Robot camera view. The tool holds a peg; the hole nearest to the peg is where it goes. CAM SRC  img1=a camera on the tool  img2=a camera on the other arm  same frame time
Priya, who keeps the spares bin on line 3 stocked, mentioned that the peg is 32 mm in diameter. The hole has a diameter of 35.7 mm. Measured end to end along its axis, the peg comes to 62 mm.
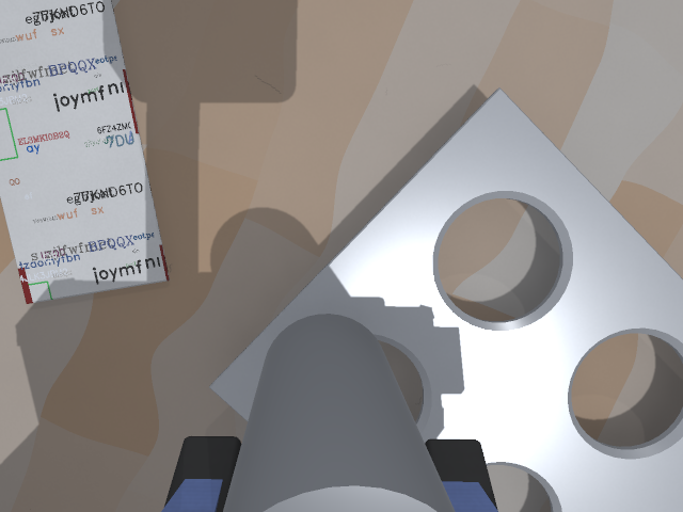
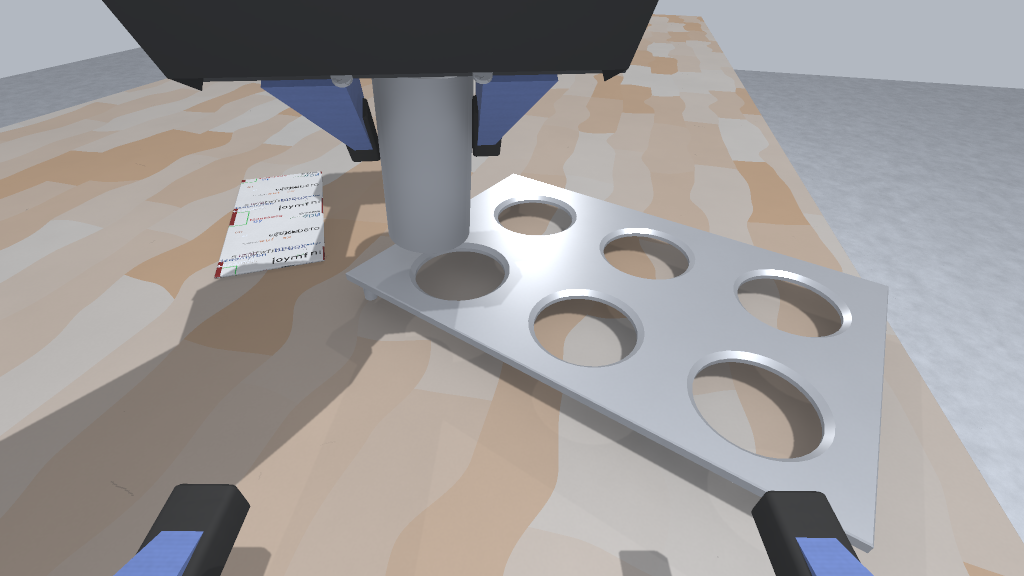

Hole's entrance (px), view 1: [363, 400]
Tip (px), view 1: [325, 373]
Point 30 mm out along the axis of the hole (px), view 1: [372, 461]
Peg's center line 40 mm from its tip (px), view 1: [333, 479]
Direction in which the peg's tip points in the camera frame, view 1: [-0.07, -0.16, 0.99]
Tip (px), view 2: [429, 229]
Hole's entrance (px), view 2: [460, 269]
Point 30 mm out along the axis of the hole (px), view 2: [455, 200]
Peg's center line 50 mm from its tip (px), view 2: [424, 102]
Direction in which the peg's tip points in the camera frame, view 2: [-0.08, 0.76, 0.65]
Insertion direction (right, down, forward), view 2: [-0.01, 0.79, 0.61]
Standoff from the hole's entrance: 11.6 mm
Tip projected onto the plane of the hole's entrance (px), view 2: [432, 253]
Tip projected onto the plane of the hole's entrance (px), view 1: [326, 358]
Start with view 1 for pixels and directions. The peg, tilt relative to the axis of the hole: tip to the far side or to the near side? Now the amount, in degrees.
Near side, 3°
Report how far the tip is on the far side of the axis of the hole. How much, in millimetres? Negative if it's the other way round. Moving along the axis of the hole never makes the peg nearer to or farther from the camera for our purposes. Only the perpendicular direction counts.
-13.2
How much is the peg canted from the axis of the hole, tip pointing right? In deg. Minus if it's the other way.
-3
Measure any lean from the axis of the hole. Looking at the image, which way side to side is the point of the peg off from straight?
Left
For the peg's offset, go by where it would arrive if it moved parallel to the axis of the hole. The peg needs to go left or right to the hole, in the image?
Right
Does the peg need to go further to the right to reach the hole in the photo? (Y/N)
Y
